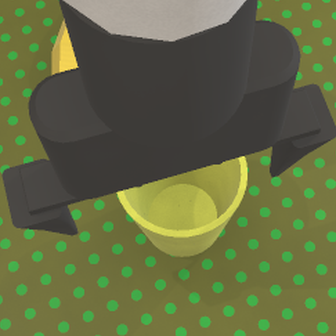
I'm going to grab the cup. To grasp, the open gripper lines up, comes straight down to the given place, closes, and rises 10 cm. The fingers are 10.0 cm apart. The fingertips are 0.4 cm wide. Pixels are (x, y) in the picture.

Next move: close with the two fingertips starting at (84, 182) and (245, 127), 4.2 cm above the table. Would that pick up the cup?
No.
